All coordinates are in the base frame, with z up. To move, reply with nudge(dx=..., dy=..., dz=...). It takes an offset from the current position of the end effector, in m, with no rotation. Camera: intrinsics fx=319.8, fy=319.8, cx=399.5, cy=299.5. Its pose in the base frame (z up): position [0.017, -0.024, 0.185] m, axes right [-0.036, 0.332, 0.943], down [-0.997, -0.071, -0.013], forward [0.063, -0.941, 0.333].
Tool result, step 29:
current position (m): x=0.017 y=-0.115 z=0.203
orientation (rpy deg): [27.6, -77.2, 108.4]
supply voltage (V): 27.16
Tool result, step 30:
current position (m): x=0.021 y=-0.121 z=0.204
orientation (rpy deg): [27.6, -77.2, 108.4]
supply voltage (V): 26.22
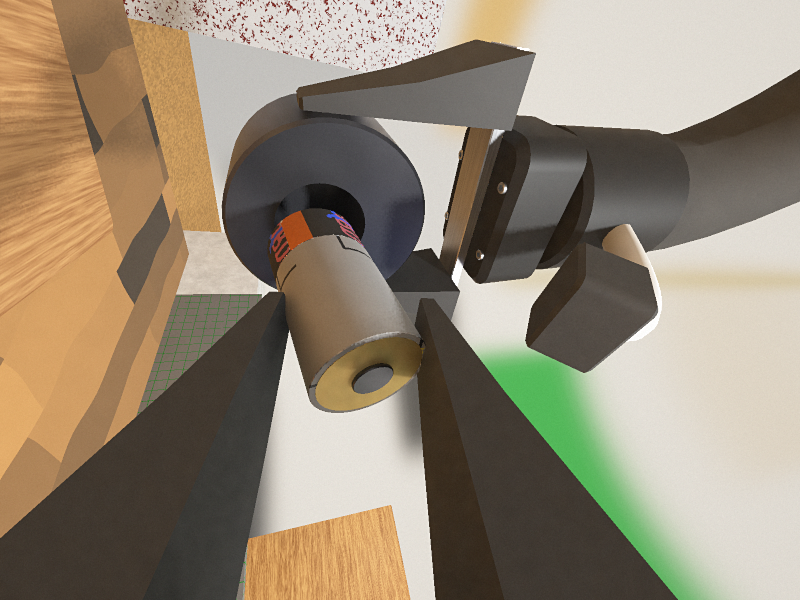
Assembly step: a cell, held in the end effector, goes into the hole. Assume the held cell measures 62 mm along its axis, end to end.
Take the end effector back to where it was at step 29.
nudge(dx=-0.004, dy=0.006, dz=-0.001)

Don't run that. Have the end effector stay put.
nudge(dx=0.000, dy=0.000, dz=0.000)
